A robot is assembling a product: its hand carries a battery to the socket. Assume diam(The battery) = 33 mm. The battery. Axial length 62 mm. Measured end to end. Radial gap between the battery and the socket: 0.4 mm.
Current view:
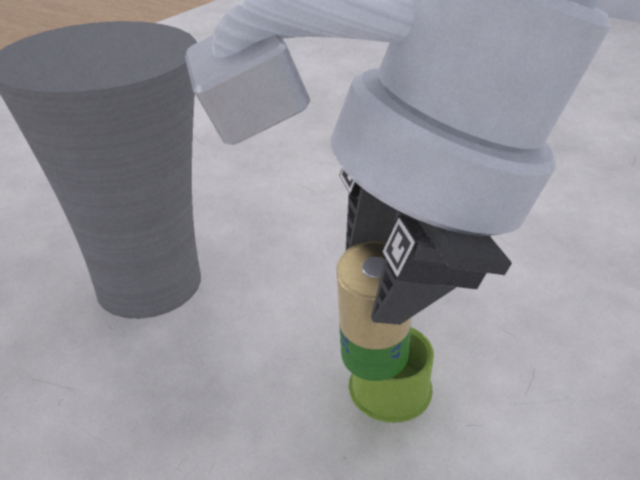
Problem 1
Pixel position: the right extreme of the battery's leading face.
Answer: (408, 354)

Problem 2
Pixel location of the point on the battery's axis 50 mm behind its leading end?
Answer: (375, 285)

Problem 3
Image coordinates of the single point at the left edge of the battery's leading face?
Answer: (341, 349)

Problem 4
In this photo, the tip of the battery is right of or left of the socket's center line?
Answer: left

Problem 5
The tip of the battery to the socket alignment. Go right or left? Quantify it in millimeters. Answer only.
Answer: right, 9.3 mm

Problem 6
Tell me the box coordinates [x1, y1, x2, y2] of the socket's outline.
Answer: [359, 326, 427, 376]

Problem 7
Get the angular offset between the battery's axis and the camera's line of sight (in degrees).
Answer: 34°

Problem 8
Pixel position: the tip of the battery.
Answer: (374, 352)

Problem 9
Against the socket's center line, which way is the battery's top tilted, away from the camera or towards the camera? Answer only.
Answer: towards

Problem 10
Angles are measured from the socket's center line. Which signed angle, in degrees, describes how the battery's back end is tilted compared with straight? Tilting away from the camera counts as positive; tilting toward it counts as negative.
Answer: -9°

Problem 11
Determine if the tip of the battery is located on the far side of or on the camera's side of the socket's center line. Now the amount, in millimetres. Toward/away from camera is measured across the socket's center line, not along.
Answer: camera's side, 4.9 mm

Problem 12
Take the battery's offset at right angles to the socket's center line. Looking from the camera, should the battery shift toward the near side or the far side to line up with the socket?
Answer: Far side

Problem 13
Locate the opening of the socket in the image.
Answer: (393, 350)

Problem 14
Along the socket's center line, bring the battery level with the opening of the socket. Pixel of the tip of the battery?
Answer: (374, 355)
